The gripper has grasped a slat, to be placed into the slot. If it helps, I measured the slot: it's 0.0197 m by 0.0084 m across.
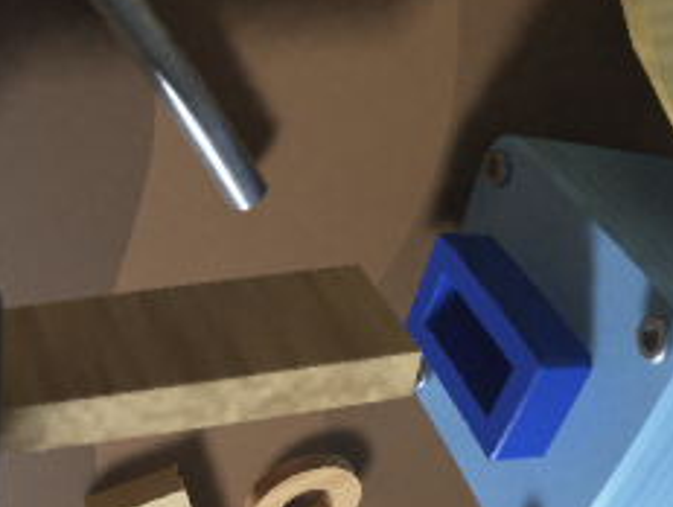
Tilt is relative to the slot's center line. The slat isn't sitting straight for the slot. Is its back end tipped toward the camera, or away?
Away
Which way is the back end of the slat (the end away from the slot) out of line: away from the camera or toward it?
Away from the camera
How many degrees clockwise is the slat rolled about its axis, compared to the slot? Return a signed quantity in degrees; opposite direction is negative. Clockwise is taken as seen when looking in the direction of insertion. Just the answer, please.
-3
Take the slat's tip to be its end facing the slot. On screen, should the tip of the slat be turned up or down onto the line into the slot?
down
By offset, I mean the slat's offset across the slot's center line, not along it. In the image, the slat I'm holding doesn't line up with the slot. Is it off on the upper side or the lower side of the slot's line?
upper
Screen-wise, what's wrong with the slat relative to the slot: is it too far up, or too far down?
It's too far up on the screen.
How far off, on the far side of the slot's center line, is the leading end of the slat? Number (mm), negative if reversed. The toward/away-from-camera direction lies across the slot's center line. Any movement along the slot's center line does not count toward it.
-10.7
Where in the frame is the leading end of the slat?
(386, 326)
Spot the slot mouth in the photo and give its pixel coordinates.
(465, 342)
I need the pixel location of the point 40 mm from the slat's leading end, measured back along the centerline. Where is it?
(50, 372)
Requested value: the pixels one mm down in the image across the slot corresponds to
7.6
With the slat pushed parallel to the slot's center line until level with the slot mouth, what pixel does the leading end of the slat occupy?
(514, 326)
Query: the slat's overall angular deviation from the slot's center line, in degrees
8°
